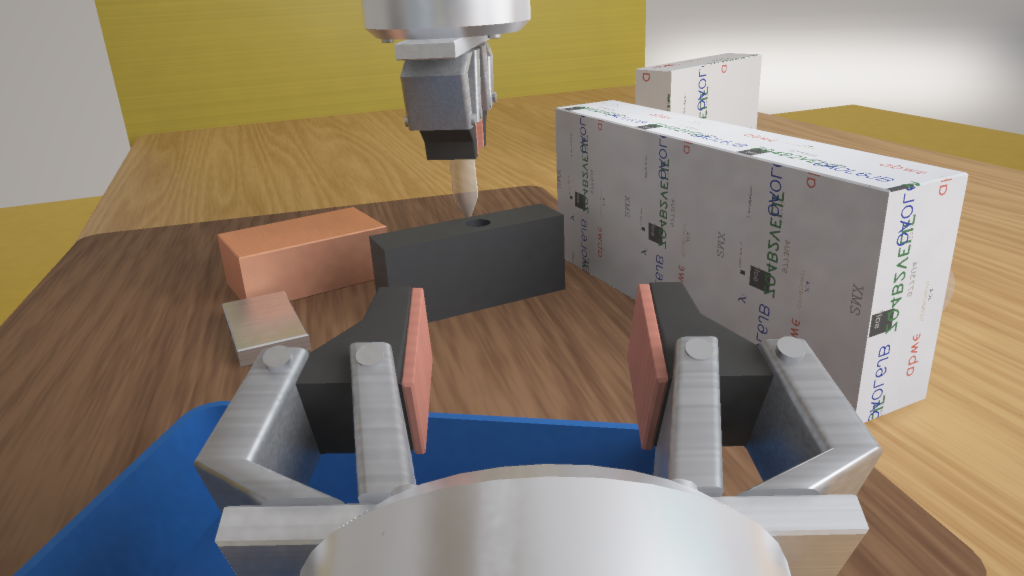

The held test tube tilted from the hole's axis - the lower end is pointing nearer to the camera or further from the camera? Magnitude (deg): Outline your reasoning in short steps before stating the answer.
If it were straight, the held test tube would be seen about 73° from end-on
It's seen about 62° from end-on
Its rear end leans 73 - 62 = 11° nearer to the camera, so its lower end points further from the camera
So: further, 11°
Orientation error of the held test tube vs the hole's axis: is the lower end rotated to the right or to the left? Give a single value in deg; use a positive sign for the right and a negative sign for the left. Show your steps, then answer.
Lower end at [468, 216]
20 mm back along its center line: [463, 176]
If it were straight, that would be at [465, 173]
The difference has a component of 1.7 px to the left
At about 2.22 px/mm, that's 1.7 / 2.22 = 0.8 mm
Its rear end leans asin(0.8 / 20) = 2° that way, so its lower end points to the right
So: 2
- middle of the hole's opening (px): [478, 222]
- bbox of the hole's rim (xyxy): [465, 219, 490, 226]
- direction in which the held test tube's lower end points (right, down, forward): [0.07, 0.83, 0.55]
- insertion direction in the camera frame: [0.05, 0.92, 0.38]
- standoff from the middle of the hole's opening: 3.4 mm
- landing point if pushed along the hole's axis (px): [468, 223]
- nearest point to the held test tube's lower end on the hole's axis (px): [477, 215]
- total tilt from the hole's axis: 11°
